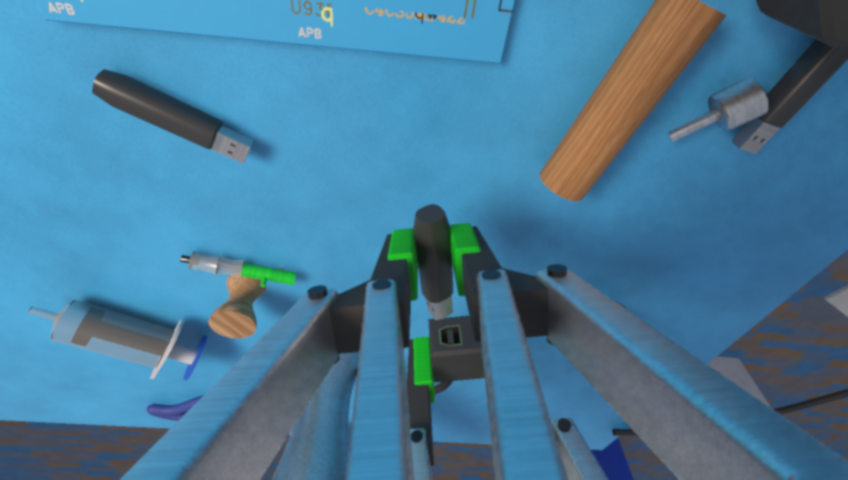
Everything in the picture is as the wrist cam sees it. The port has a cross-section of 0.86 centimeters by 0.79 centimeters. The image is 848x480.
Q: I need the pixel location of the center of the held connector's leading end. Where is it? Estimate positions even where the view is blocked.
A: [439, 311]
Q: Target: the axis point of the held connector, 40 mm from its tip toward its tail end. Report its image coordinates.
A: [432, 236]
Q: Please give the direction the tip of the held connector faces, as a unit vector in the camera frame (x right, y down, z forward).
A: [0.08, 0.72, 0.69]
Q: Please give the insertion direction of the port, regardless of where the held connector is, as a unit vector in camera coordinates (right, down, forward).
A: [0.08, 0.72, 0.69]
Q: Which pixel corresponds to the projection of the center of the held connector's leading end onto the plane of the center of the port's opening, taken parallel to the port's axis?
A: [441, 333]
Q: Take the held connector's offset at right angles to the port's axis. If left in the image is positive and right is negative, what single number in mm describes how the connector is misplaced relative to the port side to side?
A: +4 mm
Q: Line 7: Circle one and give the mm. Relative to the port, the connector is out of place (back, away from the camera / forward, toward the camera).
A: Back, away from the camera, 1 mm
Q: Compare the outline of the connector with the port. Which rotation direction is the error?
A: Counterclockwise
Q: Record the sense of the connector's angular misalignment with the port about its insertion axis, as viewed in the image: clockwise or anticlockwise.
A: anticlockwise
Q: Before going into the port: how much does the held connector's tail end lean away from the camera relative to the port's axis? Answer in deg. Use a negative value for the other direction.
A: 0
